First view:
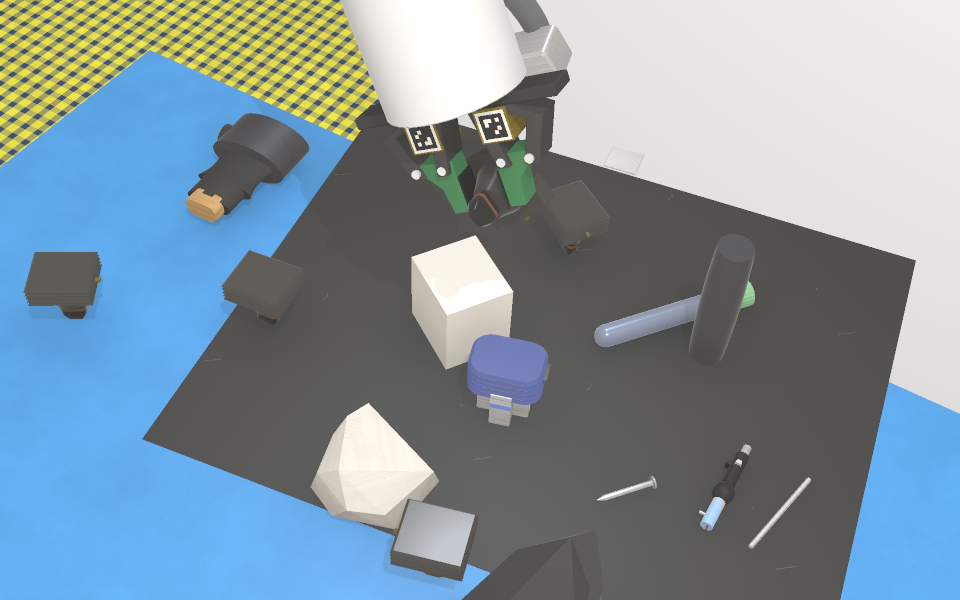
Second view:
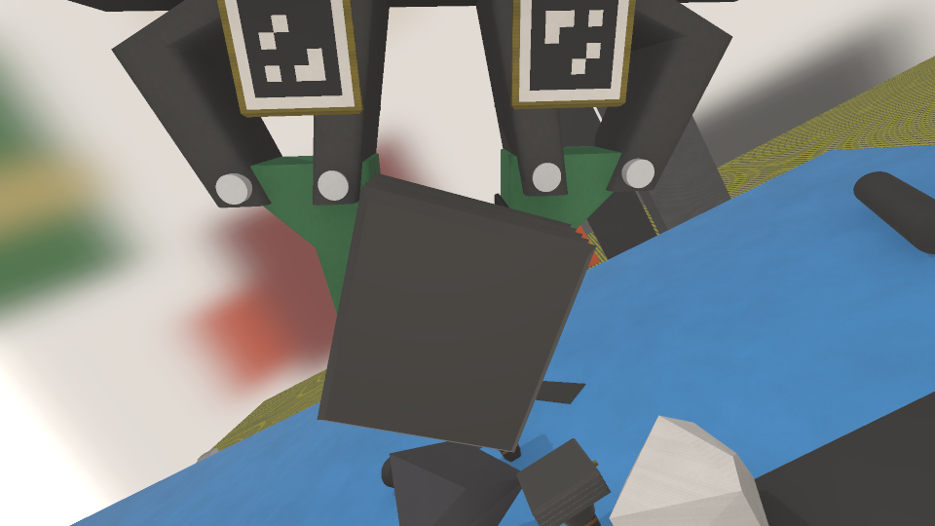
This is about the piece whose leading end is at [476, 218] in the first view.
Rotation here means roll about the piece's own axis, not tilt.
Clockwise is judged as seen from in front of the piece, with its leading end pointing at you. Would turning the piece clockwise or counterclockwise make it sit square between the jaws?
Clockwise
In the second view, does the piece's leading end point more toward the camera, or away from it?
Away
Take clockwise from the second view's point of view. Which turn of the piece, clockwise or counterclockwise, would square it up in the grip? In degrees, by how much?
Counterclockwise, 17 degrees
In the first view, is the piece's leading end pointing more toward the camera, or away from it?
Toward
